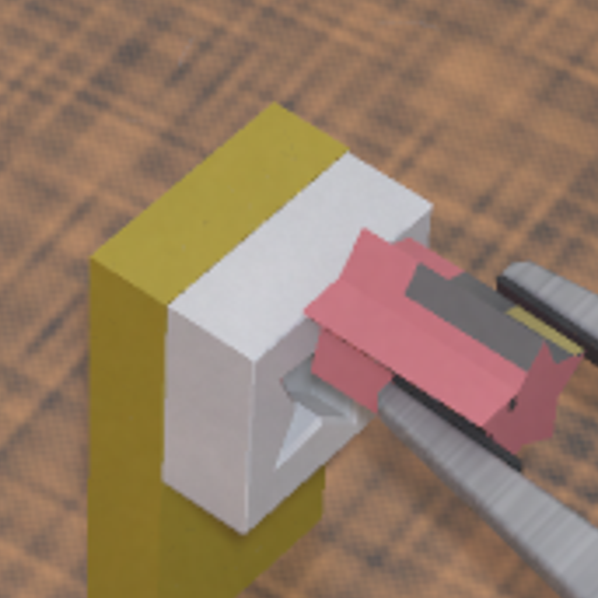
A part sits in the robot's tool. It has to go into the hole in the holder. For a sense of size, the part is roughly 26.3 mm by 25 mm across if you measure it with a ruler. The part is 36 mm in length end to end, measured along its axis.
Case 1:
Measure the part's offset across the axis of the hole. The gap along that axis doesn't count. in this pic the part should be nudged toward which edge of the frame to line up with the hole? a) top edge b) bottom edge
b

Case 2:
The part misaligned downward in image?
No

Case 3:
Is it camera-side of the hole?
Yes.

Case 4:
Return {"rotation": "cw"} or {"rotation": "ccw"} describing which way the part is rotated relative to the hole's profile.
{"rotation": "ccw"}

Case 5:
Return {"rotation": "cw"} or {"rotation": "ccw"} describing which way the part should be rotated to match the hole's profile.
{"rotation": "cw"}

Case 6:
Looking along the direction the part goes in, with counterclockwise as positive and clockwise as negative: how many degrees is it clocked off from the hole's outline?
10°

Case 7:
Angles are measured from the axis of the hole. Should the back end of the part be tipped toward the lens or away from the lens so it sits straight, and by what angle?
Away from the lens, 2°

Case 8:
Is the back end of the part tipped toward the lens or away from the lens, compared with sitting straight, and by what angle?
Toward the lens, 2°
